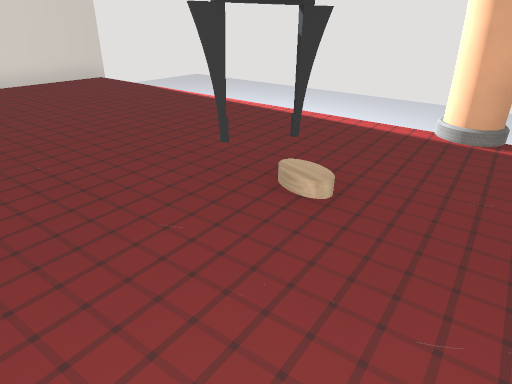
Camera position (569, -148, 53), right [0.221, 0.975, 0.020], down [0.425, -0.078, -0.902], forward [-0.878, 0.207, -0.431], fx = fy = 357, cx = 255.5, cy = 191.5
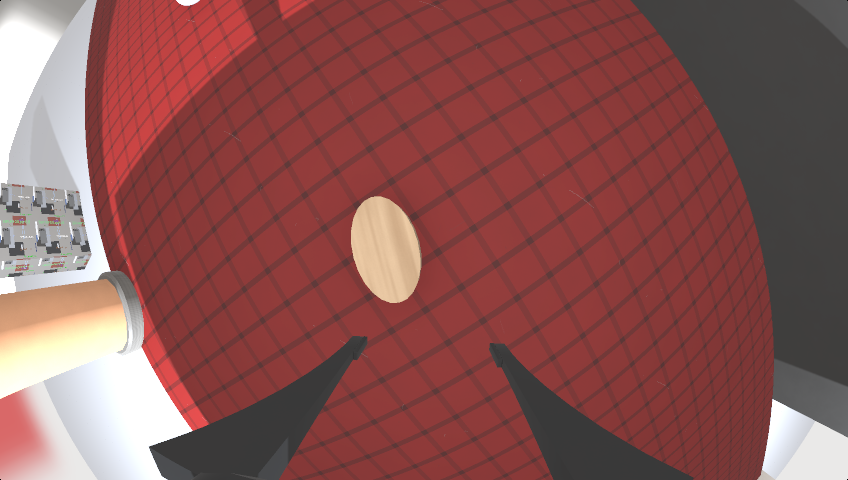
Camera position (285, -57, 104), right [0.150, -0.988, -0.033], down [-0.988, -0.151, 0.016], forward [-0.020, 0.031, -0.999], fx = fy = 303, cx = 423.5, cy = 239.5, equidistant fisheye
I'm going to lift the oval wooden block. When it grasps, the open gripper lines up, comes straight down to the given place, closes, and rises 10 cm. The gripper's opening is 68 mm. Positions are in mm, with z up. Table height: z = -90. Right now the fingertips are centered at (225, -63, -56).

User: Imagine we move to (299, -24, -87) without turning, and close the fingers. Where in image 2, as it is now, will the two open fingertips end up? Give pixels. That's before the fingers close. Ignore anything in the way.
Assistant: (336, 203) and (440, 207)

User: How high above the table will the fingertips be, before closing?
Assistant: 3 mm

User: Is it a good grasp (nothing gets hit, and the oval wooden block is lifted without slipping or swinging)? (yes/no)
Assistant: no
